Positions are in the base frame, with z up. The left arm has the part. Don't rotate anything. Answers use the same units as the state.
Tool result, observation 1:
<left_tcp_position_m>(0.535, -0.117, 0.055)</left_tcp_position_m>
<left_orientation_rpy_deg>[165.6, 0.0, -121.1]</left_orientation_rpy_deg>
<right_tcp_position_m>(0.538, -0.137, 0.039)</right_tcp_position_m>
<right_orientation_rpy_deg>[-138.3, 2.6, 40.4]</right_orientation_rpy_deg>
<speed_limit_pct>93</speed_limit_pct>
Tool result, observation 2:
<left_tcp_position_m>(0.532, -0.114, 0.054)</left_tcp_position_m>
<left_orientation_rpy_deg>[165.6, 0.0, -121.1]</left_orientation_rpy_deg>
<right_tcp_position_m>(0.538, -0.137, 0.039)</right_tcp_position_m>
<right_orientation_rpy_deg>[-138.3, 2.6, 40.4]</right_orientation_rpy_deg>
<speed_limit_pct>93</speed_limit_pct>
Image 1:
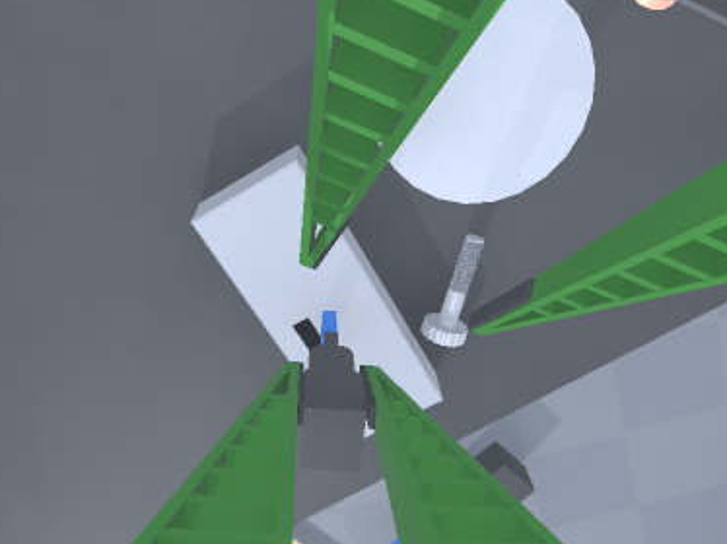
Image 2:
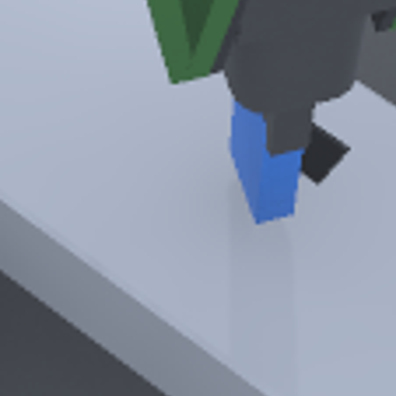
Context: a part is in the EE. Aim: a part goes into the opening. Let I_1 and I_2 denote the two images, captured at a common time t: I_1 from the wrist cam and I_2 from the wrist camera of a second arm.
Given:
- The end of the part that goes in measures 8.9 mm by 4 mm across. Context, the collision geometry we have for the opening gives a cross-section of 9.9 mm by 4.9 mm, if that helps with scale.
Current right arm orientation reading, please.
[-138.3, 2.6, 40.4]

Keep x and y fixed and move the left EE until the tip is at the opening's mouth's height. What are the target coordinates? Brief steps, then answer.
Now at (0.532, -0.114, 0.054)
Move by (0.000, 0.000, -0.002)
x: 0.532 + 0.000 = 0.532
y: -0.114 + 0.000 = -0.114
z: 0.054 - 0.002 = 0.052
=> (0.532, -0.114, 0.052)
